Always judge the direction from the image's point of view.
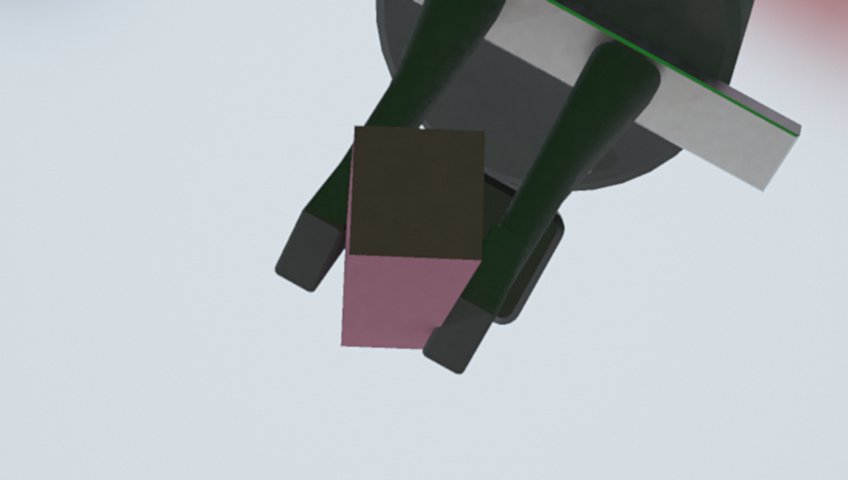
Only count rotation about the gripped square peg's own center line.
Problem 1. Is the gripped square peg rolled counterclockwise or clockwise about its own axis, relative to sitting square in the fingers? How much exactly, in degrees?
26.9° counterclockwise
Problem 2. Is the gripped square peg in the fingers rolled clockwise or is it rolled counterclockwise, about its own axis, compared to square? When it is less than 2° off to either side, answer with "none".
Counterclockwise
